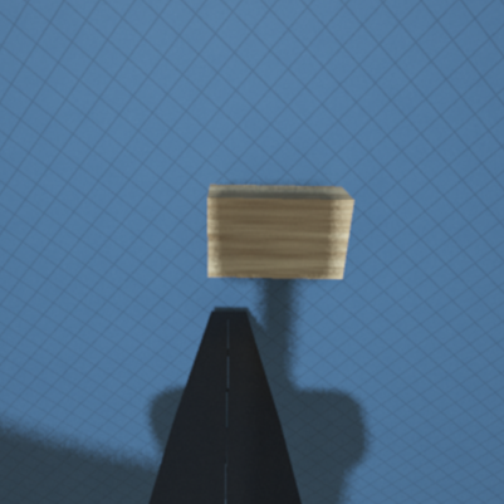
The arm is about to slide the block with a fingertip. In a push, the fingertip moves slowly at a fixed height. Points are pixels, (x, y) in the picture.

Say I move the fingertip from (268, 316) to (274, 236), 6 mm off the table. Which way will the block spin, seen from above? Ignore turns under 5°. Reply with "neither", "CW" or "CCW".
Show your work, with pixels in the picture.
In the picture, it goes mostly up.
The center of mass is at (275, 231).
The push's line passes through the center of mass.
Pushing up, through the center of mass, slides it with almost no turn.
Answer: neither
